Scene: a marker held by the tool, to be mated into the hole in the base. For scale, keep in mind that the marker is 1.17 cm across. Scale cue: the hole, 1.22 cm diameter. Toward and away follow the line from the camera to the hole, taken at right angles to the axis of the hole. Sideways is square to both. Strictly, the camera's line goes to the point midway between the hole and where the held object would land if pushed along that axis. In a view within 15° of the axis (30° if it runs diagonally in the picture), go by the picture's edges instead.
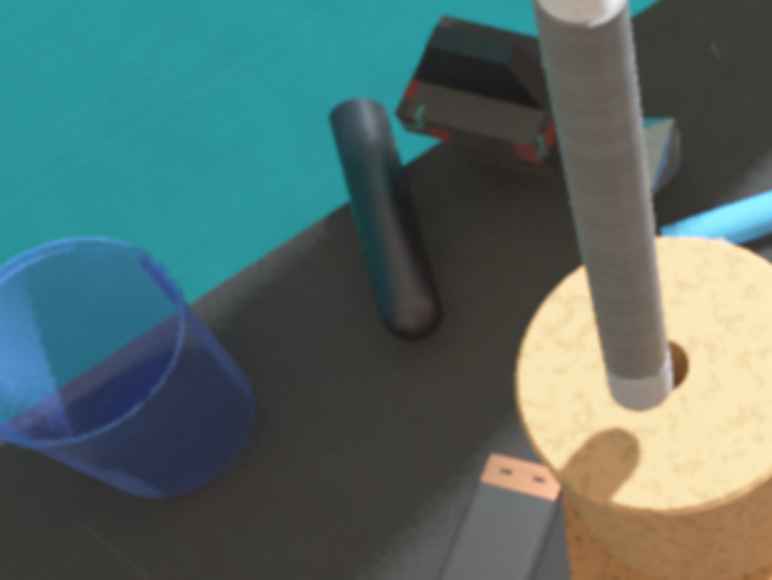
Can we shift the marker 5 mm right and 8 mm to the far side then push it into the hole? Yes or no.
No. Swing the marker's upper end 8.3° left and 4.3° to the near side, pivoting on its lower end. Then make that move, and guide it straight in.

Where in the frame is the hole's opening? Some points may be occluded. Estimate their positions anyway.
(658, 366)

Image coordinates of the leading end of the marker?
(640, 387)

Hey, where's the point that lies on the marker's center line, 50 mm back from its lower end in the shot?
(612, 209)

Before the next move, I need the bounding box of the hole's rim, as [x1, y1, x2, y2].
[626, 338, 689, 395]

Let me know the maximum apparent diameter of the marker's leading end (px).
54 px

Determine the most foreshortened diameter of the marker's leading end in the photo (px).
44 px

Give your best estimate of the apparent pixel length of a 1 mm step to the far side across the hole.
4.6

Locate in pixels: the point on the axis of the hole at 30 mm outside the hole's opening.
(626, 289)

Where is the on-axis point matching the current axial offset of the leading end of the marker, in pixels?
(648, 343)

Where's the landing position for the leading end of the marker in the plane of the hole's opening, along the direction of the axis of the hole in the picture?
(650, 410)
